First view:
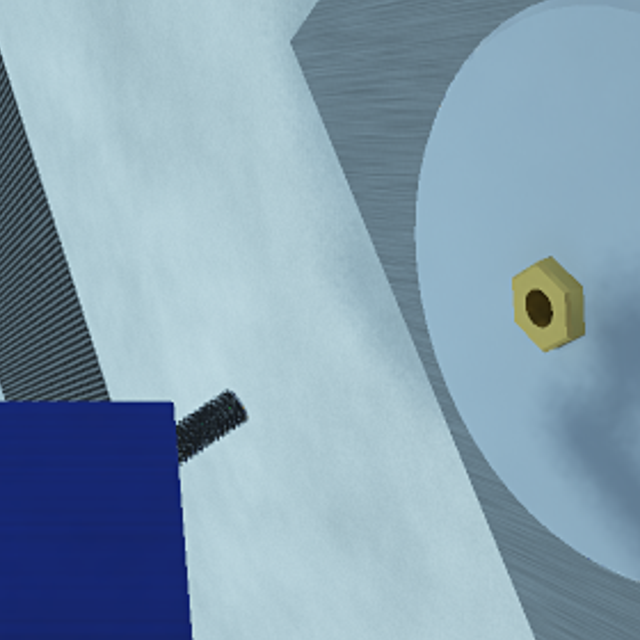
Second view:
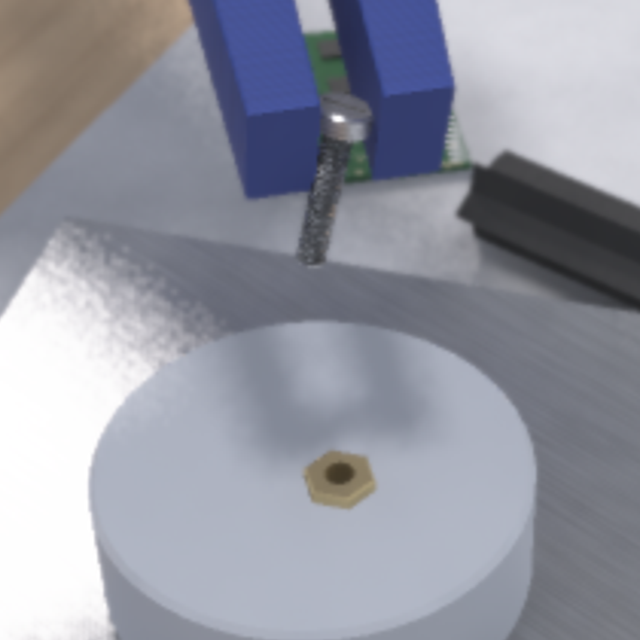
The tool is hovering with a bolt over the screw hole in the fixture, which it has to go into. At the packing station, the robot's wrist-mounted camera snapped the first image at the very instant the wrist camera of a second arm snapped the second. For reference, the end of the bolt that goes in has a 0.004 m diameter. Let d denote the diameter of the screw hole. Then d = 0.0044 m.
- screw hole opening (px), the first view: (538, 308)
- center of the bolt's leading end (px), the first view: (238, 404)
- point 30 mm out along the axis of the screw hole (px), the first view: (298, 389)
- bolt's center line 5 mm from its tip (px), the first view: (196, 432)
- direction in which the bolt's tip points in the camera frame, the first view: [0.83, -0.55, 0.09]
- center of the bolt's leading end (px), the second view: (310, 260)
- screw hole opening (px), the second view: (339, 473)
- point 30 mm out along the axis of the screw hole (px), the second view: (331, 309)
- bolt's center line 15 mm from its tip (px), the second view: (333, 154)
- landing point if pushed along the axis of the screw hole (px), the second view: (322, 471)
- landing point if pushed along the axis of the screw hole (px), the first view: (550, 299)

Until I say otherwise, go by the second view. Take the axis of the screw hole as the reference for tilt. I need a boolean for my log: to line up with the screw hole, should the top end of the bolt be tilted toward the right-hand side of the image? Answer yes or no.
no

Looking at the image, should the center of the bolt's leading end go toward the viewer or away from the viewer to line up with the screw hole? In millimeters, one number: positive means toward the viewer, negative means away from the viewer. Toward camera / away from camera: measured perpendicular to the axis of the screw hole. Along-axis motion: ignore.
0.6

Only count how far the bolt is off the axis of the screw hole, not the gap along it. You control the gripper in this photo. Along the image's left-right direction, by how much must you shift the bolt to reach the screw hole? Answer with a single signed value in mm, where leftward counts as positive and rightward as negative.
-2.3 mm

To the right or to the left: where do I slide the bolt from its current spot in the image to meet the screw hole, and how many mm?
To the right, 2.3 mm

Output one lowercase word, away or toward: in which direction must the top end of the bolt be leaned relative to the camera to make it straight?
toward

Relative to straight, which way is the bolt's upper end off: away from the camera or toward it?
Its upper end is off away from the camera.

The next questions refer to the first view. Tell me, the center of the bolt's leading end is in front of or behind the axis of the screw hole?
in front

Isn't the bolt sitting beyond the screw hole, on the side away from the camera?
No
